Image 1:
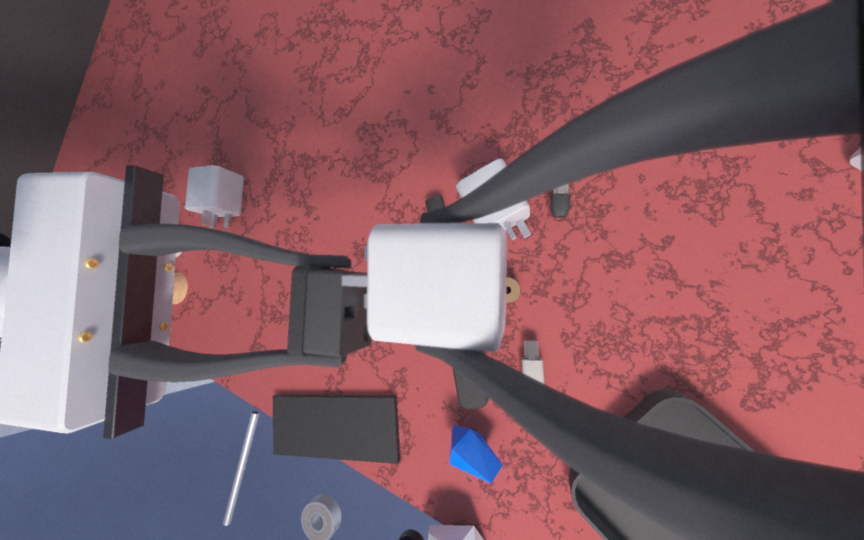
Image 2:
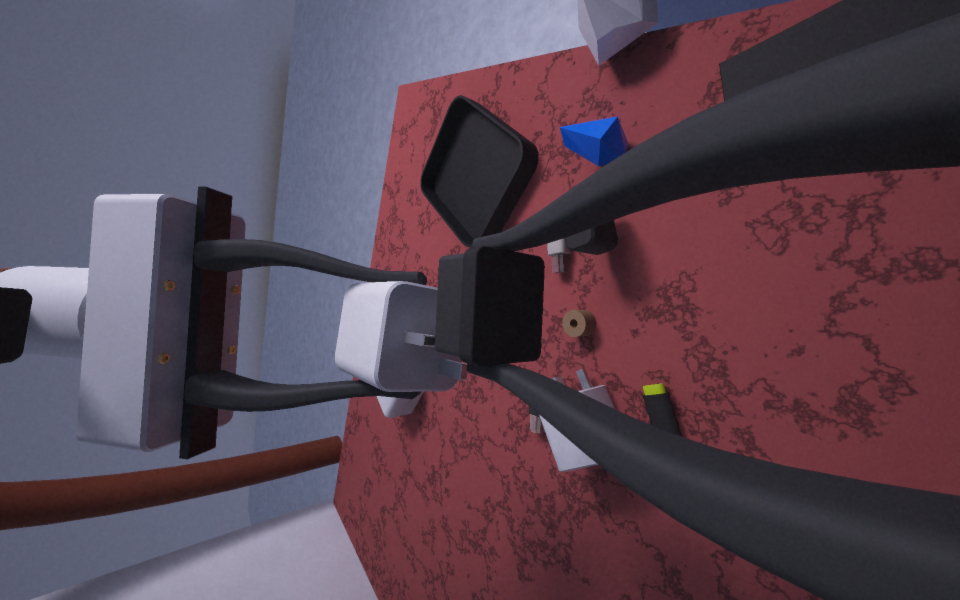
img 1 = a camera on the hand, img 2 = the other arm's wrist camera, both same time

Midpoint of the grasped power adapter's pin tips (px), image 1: (355, 278)
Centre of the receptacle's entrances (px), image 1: (358, 311)
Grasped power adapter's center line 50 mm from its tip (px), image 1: (470, 282)
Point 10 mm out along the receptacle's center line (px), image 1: (378, 312)
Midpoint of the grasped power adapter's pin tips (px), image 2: (448, 342)
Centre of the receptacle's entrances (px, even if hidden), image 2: (468, 305)
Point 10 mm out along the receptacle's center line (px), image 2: (453, 304)
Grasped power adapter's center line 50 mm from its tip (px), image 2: (389, 331)
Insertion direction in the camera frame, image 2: [0.64, 0.01, -0.77]
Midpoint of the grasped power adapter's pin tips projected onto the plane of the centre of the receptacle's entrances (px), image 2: (451, 343)
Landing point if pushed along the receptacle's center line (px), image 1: (352, 278)

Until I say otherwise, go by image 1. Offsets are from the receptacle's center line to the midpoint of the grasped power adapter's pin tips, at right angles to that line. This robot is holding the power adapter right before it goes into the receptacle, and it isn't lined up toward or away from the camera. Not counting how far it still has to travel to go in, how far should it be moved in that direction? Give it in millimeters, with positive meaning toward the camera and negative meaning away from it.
-8.3 mm

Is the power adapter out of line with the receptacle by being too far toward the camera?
Yes

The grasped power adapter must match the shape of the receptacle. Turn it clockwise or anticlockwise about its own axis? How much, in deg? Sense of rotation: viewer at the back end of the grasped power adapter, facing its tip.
Clockwise, 5.7°

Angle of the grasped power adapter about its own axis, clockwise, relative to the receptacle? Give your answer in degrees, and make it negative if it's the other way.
-5.7
